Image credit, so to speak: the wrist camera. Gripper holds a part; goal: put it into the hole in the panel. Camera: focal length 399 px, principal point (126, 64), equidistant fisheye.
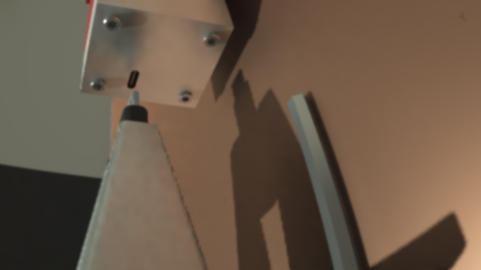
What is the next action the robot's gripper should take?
It's lined up and straight, so guide it straight in.
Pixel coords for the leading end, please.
(133, 99)
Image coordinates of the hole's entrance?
(133, 79)
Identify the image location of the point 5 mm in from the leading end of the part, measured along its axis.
(133, 111)
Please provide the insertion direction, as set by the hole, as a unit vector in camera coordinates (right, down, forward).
[0.00, -0.68, 0.73]
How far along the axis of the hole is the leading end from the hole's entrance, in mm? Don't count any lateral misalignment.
8 mm
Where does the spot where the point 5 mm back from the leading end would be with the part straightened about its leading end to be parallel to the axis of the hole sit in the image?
(133, 111)
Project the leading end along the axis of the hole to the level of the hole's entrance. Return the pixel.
(132, 79)
